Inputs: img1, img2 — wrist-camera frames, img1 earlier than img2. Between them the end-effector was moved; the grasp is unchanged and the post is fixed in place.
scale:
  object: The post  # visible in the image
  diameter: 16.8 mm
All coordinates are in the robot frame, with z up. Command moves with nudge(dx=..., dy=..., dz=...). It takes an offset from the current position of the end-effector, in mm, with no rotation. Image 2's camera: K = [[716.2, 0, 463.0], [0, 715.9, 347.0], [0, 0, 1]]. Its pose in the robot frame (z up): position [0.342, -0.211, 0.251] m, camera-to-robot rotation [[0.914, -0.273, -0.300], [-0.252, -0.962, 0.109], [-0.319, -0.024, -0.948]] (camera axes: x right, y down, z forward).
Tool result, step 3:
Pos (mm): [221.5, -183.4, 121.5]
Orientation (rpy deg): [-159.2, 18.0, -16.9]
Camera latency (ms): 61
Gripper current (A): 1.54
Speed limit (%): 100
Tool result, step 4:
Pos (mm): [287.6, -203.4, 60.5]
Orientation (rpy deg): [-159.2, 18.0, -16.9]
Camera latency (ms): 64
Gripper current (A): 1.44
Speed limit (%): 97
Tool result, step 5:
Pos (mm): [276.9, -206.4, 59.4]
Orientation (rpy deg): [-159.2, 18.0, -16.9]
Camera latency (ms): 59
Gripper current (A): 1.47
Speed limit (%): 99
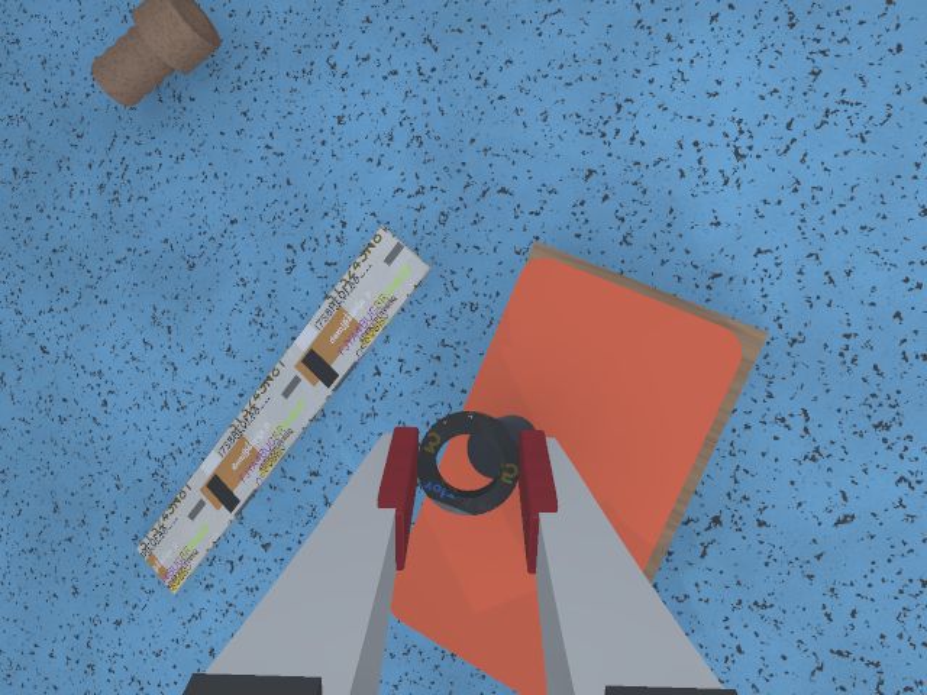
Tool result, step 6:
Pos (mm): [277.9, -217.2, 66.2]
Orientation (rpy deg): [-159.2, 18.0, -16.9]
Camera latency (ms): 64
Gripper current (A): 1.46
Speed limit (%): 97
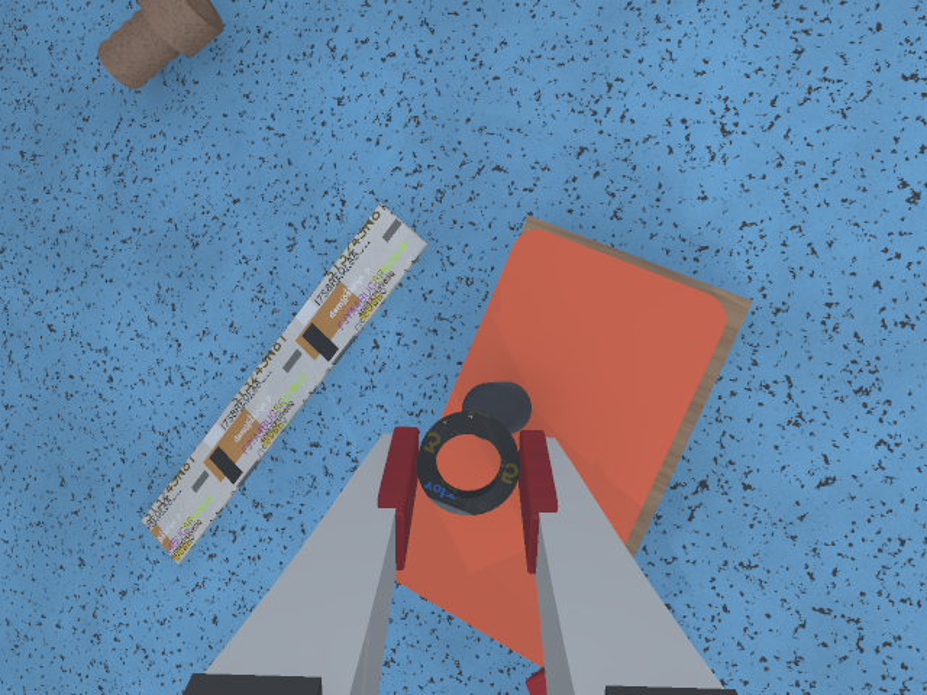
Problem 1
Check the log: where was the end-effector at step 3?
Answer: [221.5, -183.4, 121.5]

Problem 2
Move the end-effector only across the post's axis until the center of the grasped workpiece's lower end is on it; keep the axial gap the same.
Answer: nudge(dx=3.8, dy=11.3, dz=0.0)
